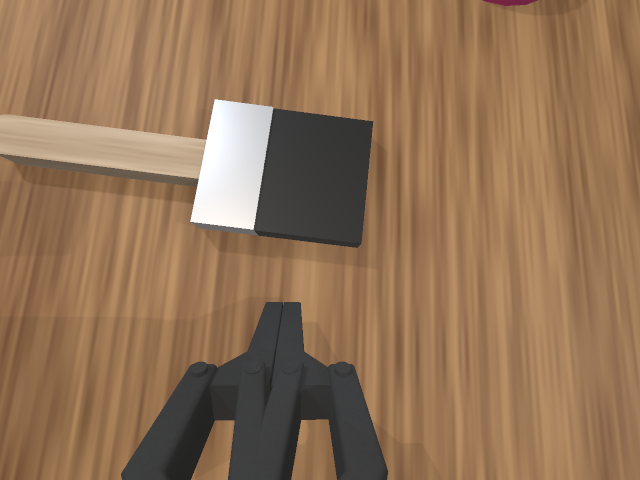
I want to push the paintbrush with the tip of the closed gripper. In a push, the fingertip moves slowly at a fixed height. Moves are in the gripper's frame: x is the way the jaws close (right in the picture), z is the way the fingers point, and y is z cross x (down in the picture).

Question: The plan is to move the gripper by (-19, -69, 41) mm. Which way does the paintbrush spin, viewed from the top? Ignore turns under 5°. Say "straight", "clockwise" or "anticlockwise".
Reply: anticlockwise
